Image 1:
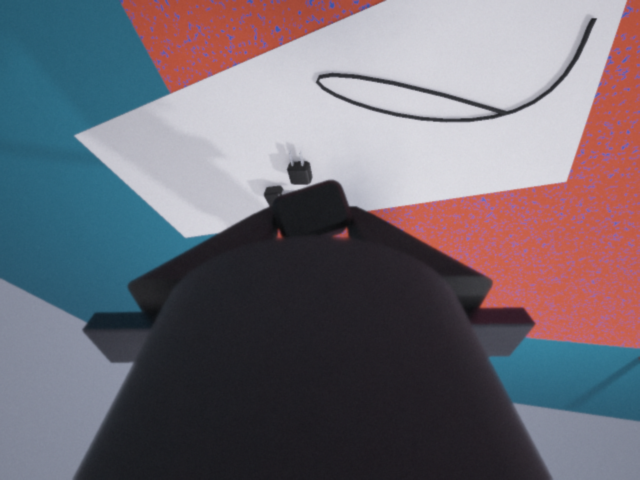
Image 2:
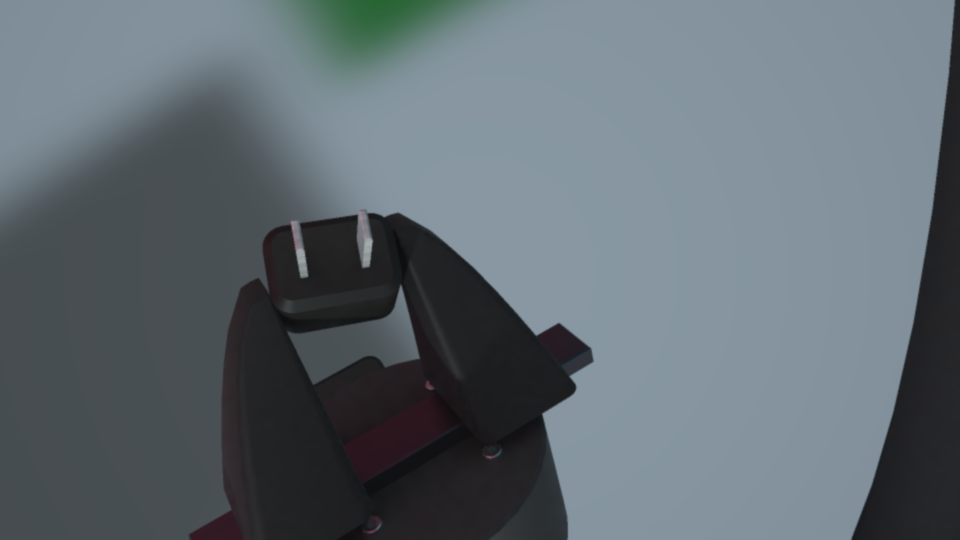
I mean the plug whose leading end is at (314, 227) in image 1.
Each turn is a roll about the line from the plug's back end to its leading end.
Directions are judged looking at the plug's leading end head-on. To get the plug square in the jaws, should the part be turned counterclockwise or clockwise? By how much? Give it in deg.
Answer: 18 degrees counterclockwise

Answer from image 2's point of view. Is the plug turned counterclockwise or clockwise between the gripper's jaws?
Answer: clockwise

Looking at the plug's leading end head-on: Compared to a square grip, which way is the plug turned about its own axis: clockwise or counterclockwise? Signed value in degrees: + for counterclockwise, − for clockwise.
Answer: -18

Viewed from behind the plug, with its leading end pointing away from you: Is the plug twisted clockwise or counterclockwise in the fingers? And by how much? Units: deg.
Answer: 18 degrees counterclockwise
